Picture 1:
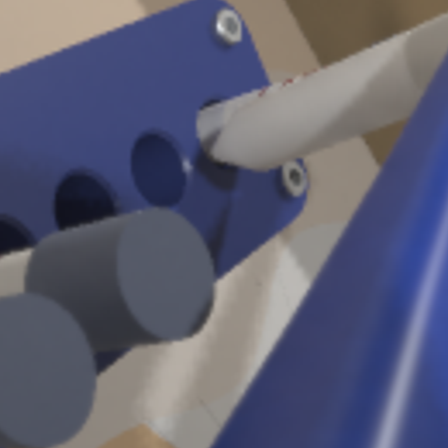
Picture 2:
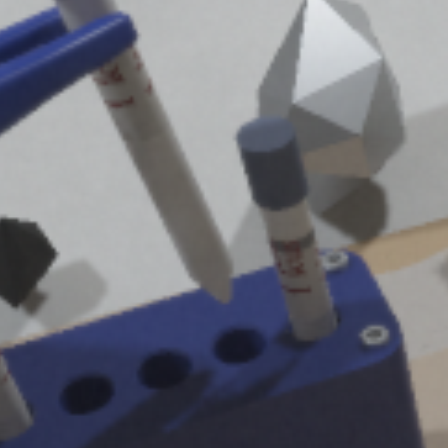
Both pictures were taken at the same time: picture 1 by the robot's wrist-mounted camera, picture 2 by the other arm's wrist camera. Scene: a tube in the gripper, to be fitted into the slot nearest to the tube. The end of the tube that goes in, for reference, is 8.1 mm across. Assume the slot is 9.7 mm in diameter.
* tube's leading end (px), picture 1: [218, 152]
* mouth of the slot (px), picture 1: [161, 170]
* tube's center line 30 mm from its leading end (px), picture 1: [394, 80]
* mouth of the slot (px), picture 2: [238, 343]
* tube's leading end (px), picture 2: [225, 299]
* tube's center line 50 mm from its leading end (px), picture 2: [104, 42]
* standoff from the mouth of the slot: 10 mm
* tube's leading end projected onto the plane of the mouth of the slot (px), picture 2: [239, 343]
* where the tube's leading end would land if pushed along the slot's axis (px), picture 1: [162, 169]
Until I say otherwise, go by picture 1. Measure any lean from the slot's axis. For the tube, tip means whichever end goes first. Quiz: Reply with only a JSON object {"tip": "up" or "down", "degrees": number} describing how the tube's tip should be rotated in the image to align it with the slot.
{"tip": "up", "degrees": 3.3}
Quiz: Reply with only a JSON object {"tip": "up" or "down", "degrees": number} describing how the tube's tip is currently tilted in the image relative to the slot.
{"tip": "down", "degrees": 3.3}
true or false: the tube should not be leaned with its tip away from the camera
true
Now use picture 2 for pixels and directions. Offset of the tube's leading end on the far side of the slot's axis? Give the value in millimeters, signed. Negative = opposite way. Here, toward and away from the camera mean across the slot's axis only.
0
